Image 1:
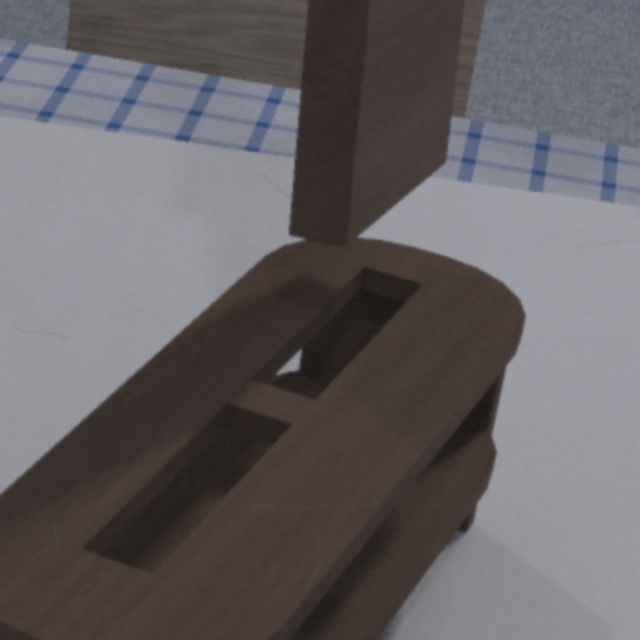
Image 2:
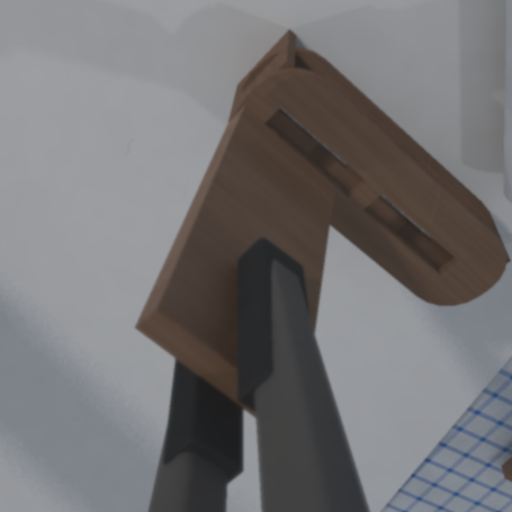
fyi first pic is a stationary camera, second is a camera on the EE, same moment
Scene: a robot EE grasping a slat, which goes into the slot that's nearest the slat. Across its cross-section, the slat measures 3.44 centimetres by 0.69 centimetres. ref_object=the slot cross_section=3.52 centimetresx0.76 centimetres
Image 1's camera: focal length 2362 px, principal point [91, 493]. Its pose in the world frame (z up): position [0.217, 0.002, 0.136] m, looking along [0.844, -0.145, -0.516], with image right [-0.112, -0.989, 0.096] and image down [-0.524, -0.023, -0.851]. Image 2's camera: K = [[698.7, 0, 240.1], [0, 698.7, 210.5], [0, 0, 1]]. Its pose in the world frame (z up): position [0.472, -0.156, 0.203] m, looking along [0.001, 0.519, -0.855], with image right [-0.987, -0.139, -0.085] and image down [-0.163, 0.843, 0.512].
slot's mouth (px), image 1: [341, 329]
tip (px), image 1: [370, 198]
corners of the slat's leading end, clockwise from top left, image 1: [288, 236], [392, 154], [446, 164], [346, 247]
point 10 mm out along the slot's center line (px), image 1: [354, 251]
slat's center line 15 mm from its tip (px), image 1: [383, 72]
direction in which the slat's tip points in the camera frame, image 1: [-0.04, 0.90, 0.44]
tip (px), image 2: [282, 154]
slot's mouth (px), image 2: [315, 153]
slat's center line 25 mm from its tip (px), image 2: [269, 200]
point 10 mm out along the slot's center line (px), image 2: [316, 168]
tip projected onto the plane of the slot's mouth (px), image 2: [284, 136]
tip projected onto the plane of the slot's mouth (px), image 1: [355, 290]
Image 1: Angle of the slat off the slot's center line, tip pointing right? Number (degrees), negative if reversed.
4
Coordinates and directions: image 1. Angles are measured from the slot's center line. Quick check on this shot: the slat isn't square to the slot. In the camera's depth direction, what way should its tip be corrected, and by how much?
Away from the camera, 4°
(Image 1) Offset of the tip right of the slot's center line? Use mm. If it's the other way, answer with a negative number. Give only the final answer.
0.8
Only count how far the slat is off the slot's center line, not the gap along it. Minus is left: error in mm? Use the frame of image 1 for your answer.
0.8 mm
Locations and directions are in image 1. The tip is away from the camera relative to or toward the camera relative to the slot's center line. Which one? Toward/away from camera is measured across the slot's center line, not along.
away
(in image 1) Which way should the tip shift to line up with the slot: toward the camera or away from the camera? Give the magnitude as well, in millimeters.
10.9 mm toward
